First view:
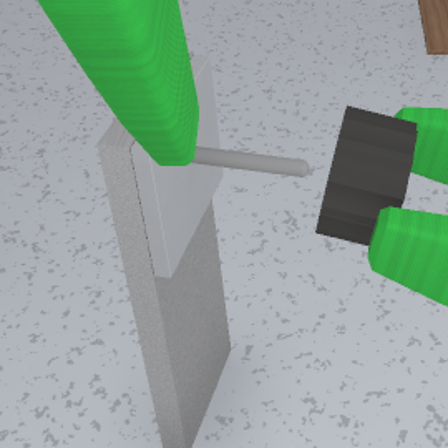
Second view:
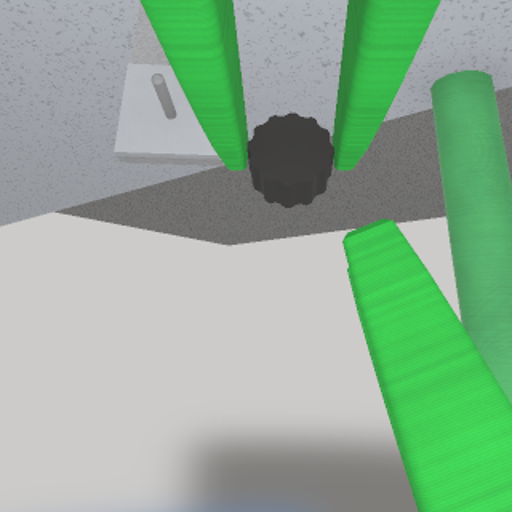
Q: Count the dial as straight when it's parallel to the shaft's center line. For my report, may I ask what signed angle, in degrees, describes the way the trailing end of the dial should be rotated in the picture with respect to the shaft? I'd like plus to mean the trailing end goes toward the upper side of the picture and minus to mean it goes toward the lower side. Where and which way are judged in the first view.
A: +7°

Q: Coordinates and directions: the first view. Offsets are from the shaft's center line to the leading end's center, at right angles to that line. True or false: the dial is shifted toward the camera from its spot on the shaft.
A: True

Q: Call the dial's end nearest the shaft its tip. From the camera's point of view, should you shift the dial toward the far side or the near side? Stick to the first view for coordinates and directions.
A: The far side

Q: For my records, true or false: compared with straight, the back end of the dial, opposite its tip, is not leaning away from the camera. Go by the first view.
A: False

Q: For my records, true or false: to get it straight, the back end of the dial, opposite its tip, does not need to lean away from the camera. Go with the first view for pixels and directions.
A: True

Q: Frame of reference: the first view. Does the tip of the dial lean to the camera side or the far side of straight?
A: It leans to the camera side, by 11°.
